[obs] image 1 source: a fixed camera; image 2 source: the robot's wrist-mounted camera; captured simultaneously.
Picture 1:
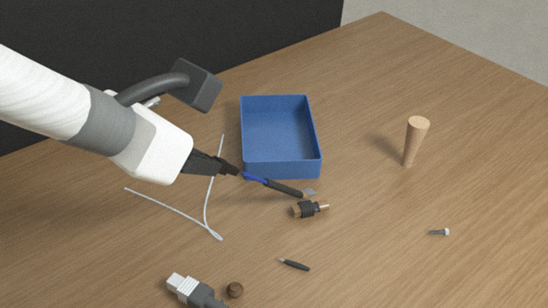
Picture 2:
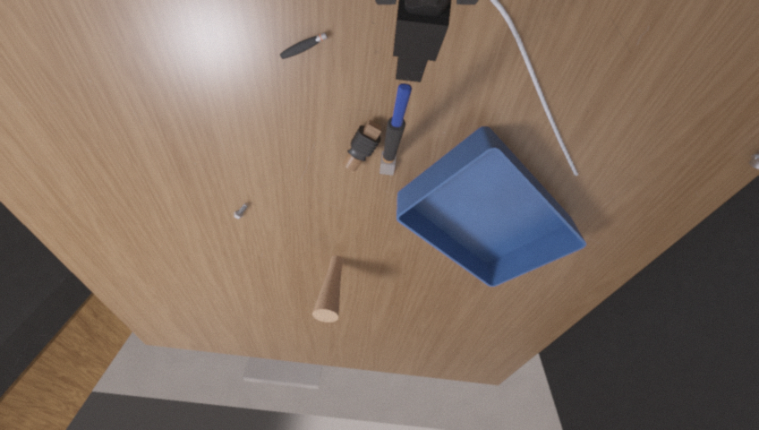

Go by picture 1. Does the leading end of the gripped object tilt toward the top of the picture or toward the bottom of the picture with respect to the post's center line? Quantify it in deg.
0 deg
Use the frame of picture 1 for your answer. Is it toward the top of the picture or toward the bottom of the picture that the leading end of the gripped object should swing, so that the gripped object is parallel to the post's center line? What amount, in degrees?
0 deg
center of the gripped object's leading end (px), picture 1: (235, 171)
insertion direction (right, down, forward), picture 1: [0.50, 0.23, 0.83]
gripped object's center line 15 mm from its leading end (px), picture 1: (228, 168)
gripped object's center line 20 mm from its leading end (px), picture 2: (415, 42)
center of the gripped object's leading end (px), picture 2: (409, 70)
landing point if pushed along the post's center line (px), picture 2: (405, 87)
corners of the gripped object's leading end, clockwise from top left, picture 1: (234, 165), (240, 170), (236, 176), (230, 171)
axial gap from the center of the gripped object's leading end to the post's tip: 15.7 mm
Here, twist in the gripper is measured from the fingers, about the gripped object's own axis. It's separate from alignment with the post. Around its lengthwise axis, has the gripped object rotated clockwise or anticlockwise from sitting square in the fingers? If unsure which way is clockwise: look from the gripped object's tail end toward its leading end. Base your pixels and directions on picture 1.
clockwise
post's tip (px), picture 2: (405, 87)
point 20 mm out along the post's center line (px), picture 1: (233, 170)
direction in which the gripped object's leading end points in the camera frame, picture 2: [-0.01, 0.02, 1.00]
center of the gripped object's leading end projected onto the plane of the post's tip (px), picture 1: (242, 173)
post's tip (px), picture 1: (242, 173)
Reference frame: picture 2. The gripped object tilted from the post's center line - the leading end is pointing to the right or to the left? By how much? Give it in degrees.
0 deg
